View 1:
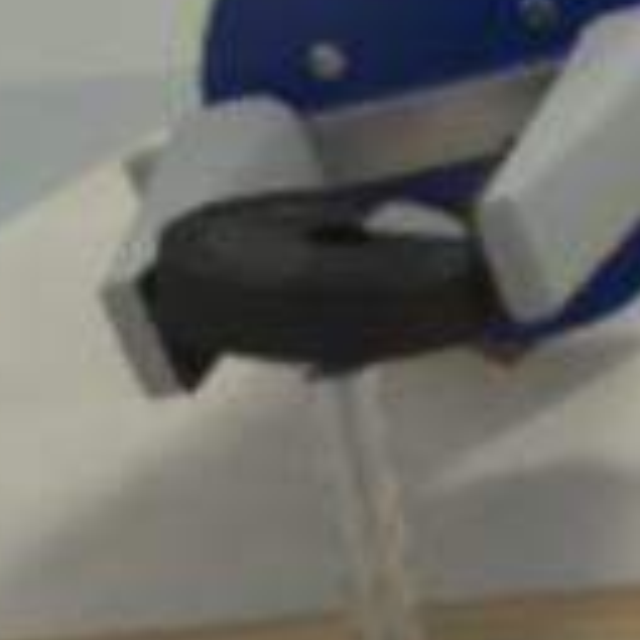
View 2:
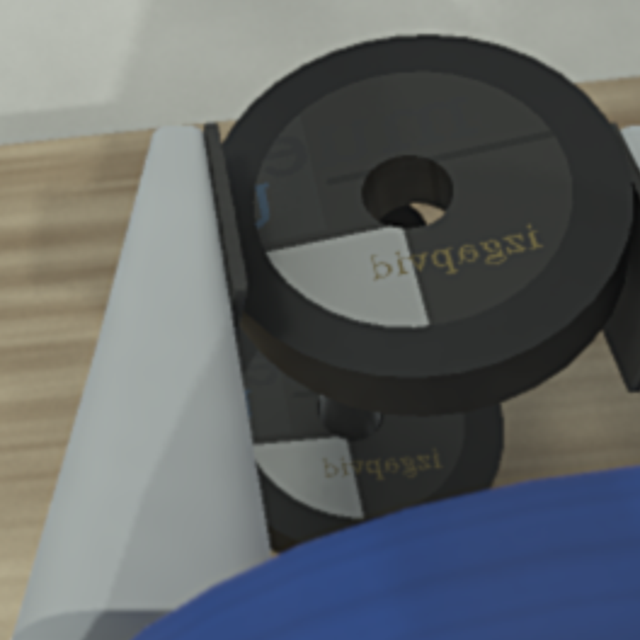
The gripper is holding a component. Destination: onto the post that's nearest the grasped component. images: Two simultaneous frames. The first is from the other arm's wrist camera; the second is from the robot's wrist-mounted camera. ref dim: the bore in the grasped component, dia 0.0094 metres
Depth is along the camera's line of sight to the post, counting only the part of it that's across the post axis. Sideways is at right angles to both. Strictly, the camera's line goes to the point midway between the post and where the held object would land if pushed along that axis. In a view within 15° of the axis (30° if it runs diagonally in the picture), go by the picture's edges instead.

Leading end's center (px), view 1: (338,307)
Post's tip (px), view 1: (337,369)
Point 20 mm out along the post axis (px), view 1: (309,216)
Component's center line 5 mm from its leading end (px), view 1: (338,269)
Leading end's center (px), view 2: (414,239)
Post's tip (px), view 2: (390,229)
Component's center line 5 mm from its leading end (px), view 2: (410,215)
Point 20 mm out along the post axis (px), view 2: (412,128)
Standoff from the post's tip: 7 mm
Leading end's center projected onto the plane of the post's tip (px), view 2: (406,270)
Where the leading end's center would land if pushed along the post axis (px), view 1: (347,356)

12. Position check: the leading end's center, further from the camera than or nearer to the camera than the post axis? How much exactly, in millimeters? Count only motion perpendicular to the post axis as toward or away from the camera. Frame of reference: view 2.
Nearer, 5 mm

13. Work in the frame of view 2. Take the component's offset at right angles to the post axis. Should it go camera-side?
No.

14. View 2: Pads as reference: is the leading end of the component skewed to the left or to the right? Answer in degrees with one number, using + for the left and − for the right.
-18

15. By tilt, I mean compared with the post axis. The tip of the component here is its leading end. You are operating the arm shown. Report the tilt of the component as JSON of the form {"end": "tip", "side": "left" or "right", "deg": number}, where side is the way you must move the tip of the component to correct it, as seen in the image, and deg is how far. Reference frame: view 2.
{"end": "tip", "side": "left", "deg": 12}
